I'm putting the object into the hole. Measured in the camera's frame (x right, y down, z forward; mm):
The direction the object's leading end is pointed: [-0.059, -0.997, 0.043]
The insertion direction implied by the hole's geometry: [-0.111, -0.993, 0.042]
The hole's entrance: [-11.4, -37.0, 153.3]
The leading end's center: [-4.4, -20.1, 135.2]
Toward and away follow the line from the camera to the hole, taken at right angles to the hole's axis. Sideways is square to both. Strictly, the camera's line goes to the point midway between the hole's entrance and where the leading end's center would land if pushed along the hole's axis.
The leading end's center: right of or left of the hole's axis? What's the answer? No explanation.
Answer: right
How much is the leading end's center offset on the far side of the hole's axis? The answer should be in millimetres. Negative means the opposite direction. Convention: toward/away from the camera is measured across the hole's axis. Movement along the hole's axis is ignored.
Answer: -17.5
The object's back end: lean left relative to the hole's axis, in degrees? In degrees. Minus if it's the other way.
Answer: 3
